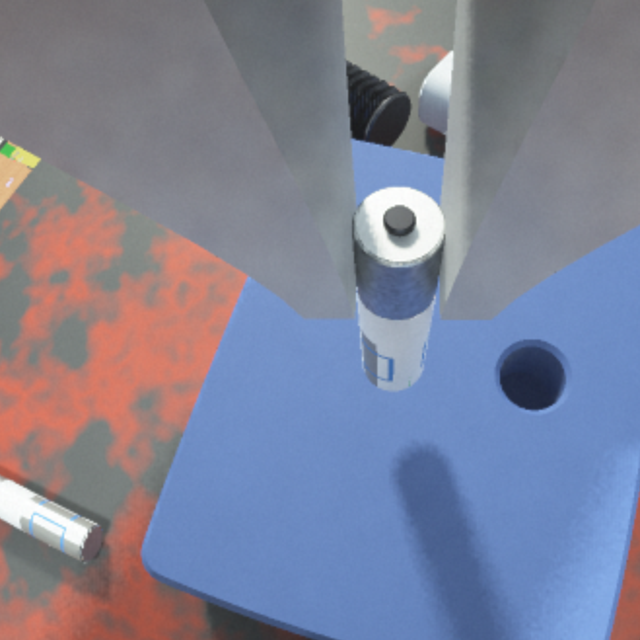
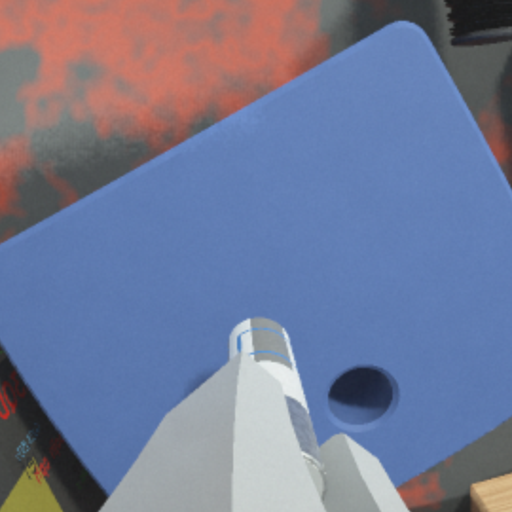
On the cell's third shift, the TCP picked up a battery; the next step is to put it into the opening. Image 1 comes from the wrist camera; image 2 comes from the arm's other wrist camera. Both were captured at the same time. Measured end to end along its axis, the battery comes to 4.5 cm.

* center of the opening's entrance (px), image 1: (534, 376)
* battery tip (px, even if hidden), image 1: (393, 362)
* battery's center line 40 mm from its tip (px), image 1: (398, 242)
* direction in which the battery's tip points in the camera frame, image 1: [-0.02, 0.48, 0.88]
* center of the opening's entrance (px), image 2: (361, 399)
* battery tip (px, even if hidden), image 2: (258, 345)
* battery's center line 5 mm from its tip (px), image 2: (260, 356)
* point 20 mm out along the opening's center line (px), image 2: (382, 445)
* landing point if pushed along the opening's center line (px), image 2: (256, 321)
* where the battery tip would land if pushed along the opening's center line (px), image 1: (394, 386)
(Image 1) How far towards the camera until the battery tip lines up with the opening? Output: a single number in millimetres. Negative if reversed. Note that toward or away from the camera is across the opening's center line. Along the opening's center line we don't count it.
-9.7
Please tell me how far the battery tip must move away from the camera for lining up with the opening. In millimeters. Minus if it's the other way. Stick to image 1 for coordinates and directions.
9.7
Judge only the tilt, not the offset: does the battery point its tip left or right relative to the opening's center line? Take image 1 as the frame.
left
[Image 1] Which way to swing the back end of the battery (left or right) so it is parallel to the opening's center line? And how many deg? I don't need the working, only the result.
left, 2°
